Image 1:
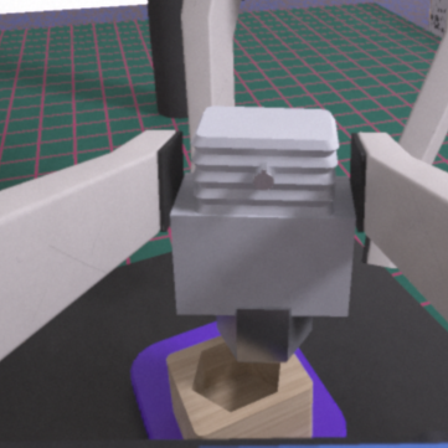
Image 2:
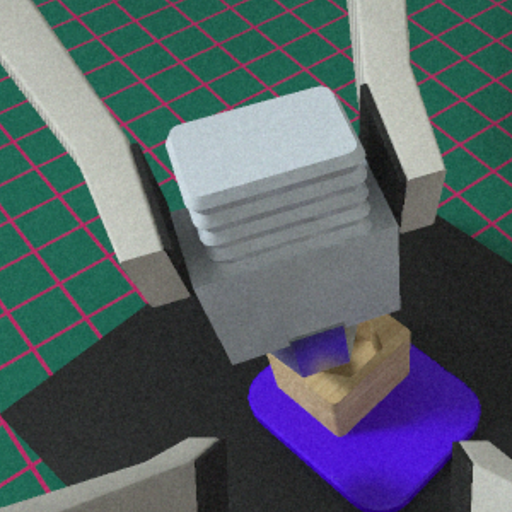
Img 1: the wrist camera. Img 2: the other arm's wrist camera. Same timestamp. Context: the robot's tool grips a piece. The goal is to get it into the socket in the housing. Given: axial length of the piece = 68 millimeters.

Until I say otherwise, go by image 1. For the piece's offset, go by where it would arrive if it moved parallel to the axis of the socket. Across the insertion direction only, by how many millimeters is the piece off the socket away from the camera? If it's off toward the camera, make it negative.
+3.5 mm
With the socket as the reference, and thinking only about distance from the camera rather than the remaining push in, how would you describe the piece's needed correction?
Closer to the camera
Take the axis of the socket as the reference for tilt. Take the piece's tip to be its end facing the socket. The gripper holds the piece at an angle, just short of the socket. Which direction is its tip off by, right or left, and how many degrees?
Left, 2 degrees
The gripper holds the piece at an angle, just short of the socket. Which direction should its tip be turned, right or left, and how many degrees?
Right, 2 degrees
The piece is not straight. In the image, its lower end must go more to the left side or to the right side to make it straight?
right
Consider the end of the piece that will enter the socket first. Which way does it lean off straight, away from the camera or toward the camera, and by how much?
Toward the camera, 2°
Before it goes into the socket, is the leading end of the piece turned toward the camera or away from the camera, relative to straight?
toward
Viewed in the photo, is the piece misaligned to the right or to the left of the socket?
Right
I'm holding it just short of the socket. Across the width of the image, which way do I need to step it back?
To the left.
